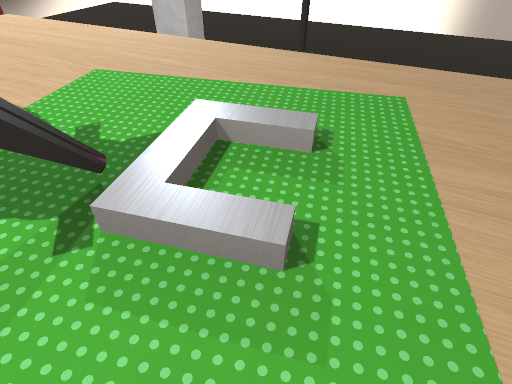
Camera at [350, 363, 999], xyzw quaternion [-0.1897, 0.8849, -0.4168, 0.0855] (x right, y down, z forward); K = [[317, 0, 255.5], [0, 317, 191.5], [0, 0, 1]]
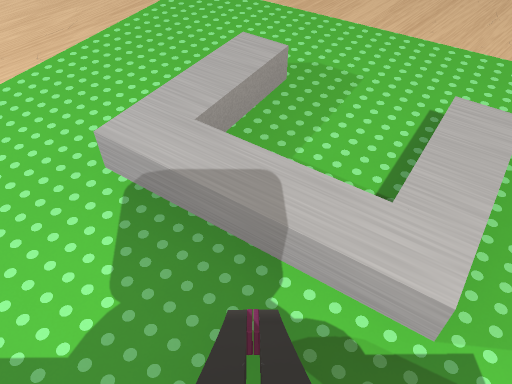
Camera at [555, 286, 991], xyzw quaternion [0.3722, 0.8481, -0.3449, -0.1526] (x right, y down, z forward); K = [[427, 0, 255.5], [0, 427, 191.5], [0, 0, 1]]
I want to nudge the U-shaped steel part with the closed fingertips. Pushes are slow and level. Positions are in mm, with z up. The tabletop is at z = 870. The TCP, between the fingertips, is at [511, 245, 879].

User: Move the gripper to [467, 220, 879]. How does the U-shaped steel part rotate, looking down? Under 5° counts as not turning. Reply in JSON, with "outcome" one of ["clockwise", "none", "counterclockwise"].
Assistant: {"outcome": "none"}

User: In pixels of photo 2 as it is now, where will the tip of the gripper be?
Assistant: [284, 194]

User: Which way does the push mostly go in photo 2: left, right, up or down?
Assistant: up

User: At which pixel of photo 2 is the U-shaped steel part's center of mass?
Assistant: [298, 157]

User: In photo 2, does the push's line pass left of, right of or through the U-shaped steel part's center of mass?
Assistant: Through it

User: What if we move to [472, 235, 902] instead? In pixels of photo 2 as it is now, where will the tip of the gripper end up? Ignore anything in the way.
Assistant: [314, 174]
